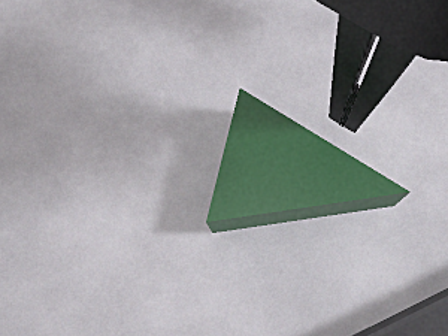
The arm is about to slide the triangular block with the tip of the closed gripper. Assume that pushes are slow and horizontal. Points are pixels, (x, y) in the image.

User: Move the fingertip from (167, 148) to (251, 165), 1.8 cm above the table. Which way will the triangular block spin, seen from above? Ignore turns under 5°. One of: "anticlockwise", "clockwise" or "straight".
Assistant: straight
